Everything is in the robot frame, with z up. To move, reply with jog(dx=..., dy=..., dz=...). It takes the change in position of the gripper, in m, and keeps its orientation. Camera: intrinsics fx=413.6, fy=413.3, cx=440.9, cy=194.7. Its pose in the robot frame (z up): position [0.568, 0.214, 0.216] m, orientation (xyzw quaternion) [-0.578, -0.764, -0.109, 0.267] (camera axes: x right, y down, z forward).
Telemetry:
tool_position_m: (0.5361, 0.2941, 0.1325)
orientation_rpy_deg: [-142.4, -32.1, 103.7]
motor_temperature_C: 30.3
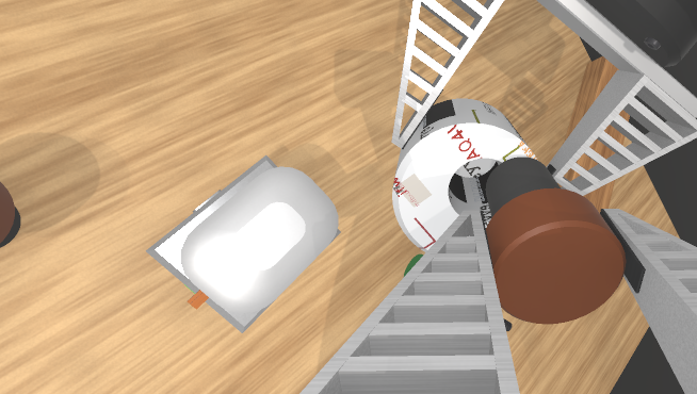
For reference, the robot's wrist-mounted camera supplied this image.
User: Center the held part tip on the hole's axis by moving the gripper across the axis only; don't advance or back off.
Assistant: jog(dx=0.0048, dy=-0.0078, dz=-0.0074)
